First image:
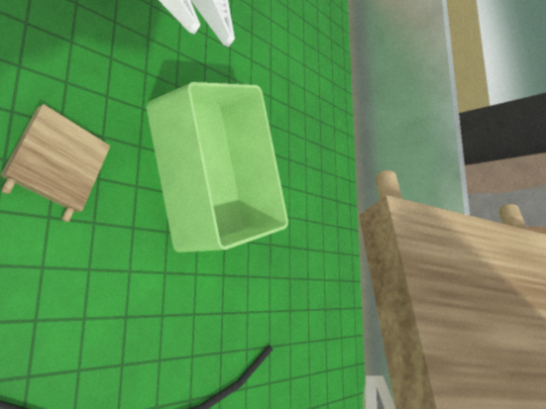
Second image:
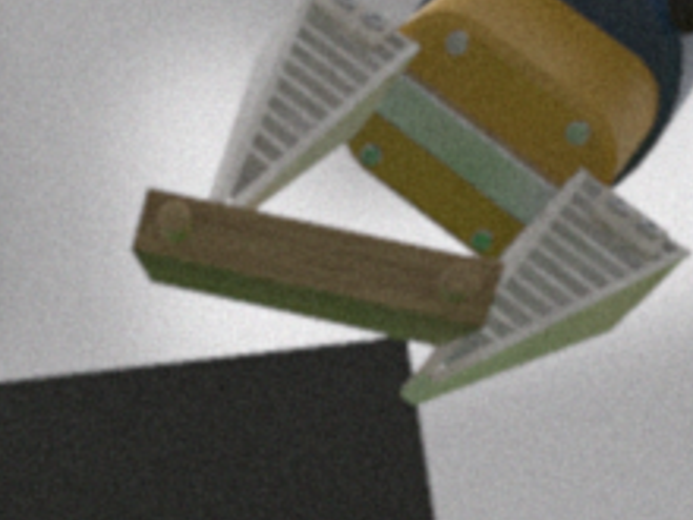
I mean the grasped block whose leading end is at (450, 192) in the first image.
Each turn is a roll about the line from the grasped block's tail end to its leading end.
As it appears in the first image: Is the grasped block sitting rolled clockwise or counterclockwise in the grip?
Clockwise
